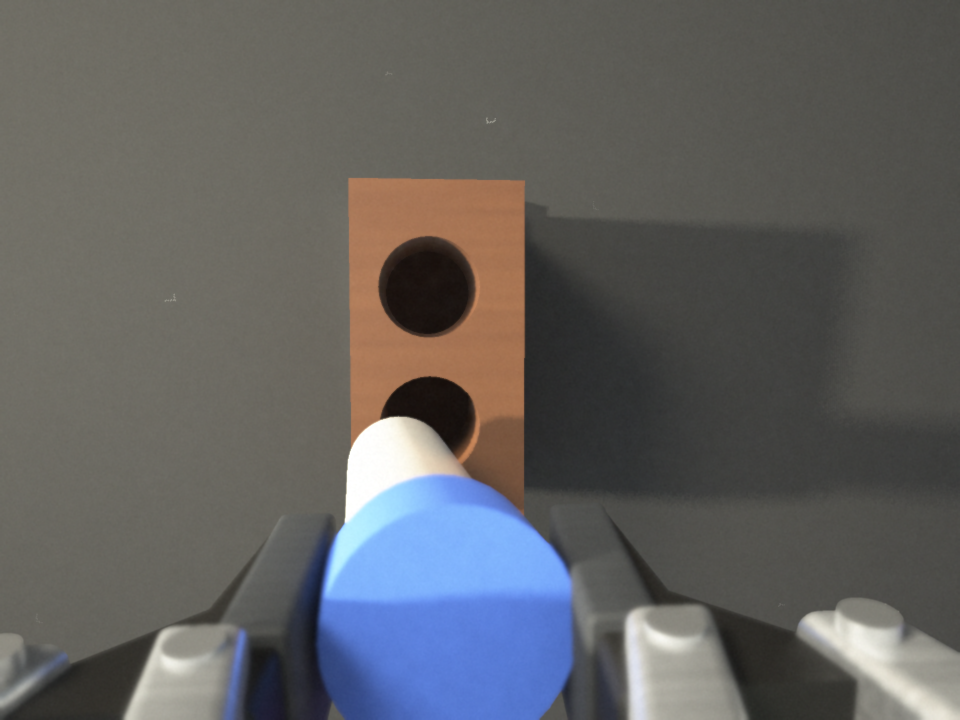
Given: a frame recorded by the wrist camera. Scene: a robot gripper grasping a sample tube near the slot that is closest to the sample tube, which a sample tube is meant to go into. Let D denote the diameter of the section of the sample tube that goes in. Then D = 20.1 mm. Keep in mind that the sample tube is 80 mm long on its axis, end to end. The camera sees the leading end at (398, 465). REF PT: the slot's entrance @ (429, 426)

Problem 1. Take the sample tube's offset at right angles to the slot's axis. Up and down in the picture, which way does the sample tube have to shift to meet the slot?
Up
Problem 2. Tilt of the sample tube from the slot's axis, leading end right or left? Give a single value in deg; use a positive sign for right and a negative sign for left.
-5
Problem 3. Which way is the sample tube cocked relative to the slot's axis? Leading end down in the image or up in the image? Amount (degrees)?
0°
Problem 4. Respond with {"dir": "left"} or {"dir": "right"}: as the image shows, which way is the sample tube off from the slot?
{"dir": "left"}
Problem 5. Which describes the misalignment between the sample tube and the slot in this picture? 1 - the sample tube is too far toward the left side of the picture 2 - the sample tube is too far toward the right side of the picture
1
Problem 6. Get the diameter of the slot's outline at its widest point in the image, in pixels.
100 px
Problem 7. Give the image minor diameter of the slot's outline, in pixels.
98 px
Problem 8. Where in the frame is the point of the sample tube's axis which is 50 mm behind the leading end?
(421, 538)
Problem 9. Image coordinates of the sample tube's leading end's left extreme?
(353, 467)
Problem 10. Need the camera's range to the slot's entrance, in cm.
15.7 cm
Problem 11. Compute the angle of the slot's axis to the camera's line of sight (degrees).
8°
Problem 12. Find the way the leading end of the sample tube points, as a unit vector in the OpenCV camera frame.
[-0.17, -0.05, 0.98]
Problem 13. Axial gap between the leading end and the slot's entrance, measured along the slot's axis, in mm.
Hard to tell from nearly end-on: roughly 5 to 22 mm. A look from the side would settle it.
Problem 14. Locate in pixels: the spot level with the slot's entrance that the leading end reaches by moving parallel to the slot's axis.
(400, 456)
